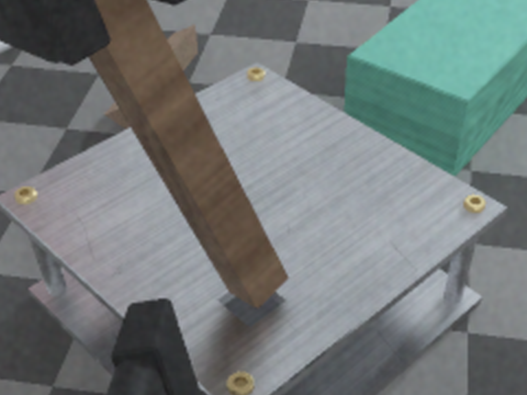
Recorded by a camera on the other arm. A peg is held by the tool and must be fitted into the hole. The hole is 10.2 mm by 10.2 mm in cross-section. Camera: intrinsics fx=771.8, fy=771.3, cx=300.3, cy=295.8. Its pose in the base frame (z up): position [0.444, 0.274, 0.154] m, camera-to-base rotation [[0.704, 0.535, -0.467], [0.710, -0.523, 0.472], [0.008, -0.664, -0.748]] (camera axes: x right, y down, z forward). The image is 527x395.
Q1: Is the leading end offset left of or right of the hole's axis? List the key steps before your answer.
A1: Leading end at (260, 287), hole at (251, 300)
Gap along the axis ≈ 2.1 mm
Pushed straight in, it lands at (260, 294)
Its miss has a component of 9.0 px right
Scale that way ≈ 4.84 px/mm
Offset = 9.0 / 4.84 = 1.9 mm
So: right
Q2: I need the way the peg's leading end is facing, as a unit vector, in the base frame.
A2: [0.27, 0.21, -0.94]
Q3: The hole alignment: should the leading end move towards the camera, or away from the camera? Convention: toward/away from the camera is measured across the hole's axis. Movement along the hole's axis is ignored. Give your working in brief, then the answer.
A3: Leading end at (260, 287), hole at (251, 300)
Gap along the axis ≈ 2.1 mm
Pushed straight in, it lands at (260, 294)
Its miss has a component of 5.5 px away from the camera
Scale that way ≈ 3.61 px/mm
Offset = 5.5 / 3.61 = 1.5 mm
So: towards
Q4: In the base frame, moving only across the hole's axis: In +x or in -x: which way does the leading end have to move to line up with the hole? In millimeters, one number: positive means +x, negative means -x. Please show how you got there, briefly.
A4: Move right ≈ -1.9 mm, along [0.65, 0.76, 0.00]
Move away from the camera ≈ -1.5 mm, along [-0.76, 0.65, 0.00]
x: -1.9 × 0.65 + -1.5 × -0.76 = -0.1 mm
So: -0.1
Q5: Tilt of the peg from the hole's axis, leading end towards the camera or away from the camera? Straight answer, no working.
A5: towards
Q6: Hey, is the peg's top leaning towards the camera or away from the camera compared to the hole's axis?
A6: away
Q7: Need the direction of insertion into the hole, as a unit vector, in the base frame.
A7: [0.00, 0.00, -1.00]
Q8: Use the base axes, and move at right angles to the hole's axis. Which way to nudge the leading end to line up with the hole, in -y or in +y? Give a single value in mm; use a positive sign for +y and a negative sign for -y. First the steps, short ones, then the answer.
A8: Move right ≈ -1.9 mm, along [0.65, 0.76, 0.00]
Move away from the camera ≈ -1.5 mm, along [-0.76, 0.65, 0.00]
y: -1.9 × 0.76 + -1.5 × 0.65 = -2.4 mm
So: -2.4
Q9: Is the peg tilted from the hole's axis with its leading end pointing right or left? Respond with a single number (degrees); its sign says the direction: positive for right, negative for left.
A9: 20
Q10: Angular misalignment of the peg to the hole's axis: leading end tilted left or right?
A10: right
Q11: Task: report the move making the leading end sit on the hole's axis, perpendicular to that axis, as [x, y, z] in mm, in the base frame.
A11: [0.0, -2.4, 0.0]
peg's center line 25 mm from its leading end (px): (209, 196)
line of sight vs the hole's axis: 41°
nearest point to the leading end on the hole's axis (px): (251, 293)
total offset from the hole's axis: 2.4 mm
